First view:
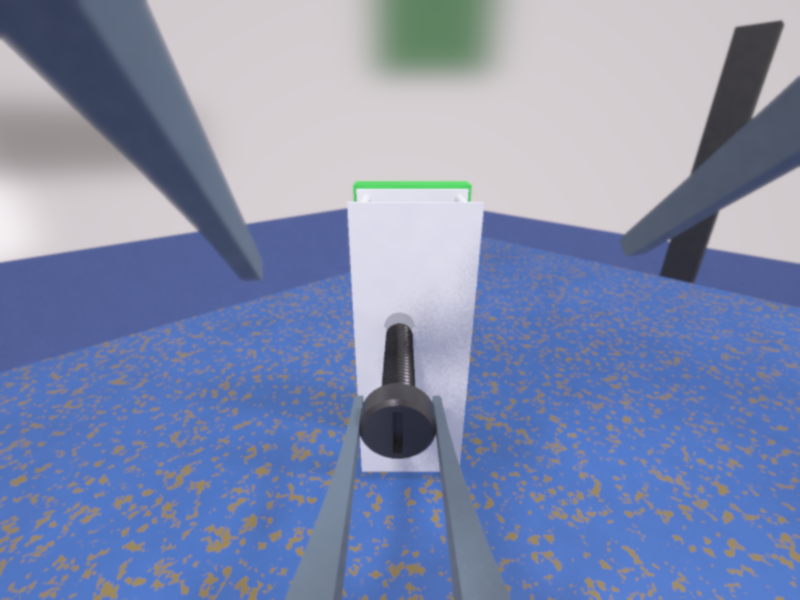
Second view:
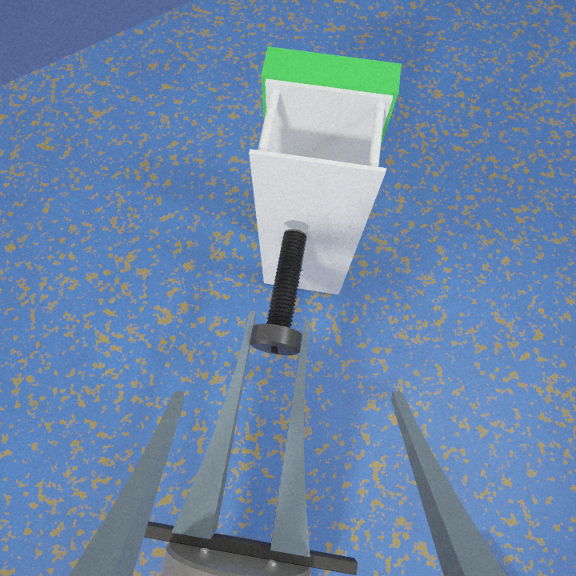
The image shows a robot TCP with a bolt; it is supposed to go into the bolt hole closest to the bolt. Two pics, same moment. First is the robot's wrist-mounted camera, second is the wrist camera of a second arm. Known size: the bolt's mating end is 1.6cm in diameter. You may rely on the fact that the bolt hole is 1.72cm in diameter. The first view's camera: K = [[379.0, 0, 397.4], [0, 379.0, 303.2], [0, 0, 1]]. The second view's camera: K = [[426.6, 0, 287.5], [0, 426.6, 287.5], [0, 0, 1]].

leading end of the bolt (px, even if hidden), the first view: (399, 334)
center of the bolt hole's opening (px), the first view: (399, 325)
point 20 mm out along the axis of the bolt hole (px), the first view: (399, 343)
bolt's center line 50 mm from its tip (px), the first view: (398, 388)
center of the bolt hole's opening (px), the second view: (296, 226)
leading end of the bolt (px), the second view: (295, 234)
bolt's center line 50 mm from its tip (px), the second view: (282, 306)
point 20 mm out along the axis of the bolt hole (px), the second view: (291, 254)
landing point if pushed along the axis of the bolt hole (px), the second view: (296, 229)
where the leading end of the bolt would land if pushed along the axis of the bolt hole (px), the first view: (399, 331)
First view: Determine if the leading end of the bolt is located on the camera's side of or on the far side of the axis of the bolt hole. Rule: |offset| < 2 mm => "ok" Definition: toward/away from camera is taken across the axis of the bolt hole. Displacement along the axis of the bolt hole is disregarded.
far side
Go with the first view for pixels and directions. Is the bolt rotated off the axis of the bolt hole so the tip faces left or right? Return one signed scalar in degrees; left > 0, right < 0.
-1
